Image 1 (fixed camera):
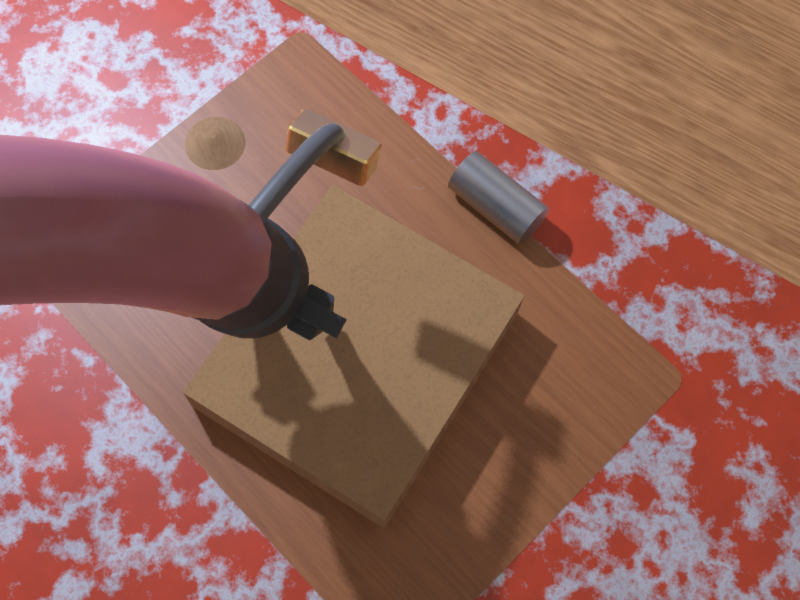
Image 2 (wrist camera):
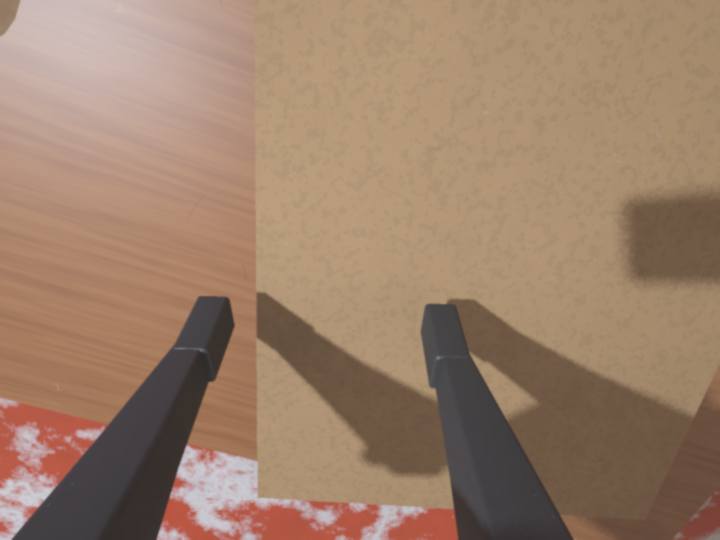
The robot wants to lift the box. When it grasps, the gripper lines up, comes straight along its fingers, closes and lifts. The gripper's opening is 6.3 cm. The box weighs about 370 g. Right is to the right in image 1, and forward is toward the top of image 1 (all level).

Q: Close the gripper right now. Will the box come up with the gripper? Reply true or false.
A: false
